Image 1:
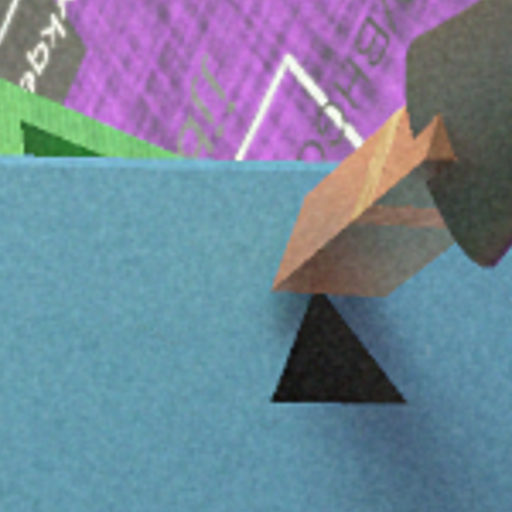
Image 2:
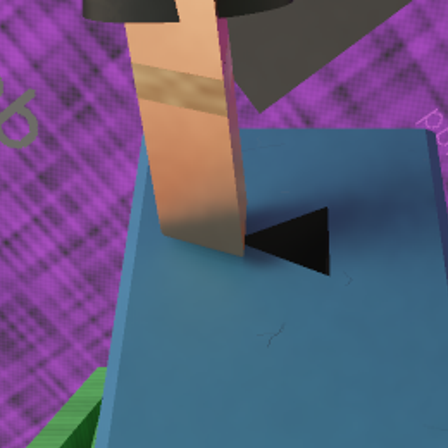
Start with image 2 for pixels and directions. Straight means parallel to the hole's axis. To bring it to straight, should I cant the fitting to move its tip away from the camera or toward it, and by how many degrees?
Tip away from the camera, 5.8°

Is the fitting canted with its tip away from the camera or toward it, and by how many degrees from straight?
Tip toward the camera, 5.8°

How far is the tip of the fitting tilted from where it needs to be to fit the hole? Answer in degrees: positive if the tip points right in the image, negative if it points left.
+3.9°

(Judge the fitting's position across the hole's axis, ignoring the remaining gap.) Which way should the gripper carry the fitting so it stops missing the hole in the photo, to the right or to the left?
It should carry it to the right.

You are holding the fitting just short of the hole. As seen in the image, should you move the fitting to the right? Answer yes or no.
Yes

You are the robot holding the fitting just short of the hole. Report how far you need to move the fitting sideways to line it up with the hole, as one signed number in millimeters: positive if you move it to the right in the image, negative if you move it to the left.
+6 mm
